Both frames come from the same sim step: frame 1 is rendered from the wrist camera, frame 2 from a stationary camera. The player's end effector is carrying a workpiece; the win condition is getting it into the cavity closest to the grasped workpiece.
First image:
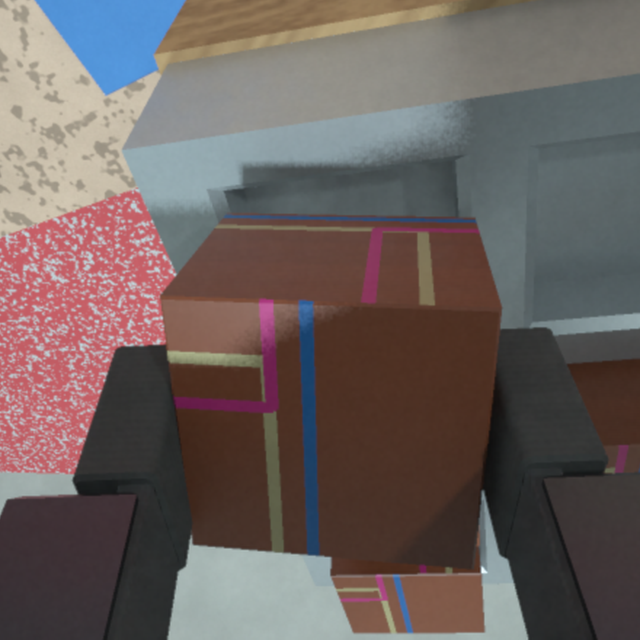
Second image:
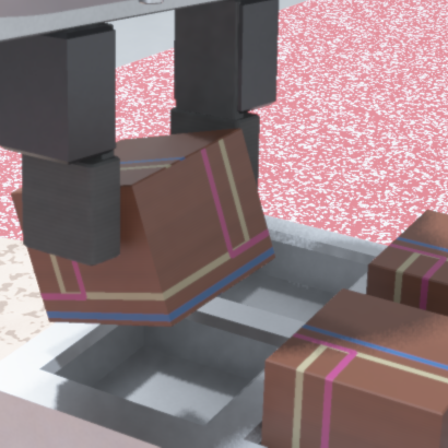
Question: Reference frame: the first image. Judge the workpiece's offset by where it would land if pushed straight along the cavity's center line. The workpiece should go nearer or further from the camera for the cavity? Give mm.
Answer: Further, 2 mm.
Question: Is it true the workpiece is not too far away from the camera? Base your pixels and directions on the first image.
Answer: Yes
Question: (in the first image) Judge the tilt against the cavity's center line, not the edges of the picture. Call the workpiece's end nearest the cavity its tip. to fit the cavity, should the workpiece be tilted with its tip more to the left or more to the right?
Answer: left
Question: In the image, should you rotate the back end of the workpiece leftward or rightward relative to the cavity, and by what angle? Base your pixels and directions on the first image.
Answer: Rightward, 4°
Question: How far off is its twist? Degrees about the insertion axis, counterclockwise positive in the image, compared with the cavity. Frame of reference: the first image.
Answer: -8
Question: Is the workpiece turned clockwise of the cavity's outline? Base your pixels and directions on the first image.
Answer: Yes.
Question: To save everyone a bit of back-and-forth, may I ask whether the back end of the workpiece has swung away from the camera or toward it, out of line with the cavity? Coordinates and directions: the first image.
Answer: Toward
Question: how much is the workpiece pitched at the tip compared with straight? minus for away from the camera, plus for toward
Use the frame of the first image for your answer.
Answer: -18°
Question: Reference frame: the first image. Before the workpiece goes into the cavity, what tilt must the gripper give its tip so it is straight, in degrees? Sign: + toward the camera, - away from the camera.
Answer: +18°
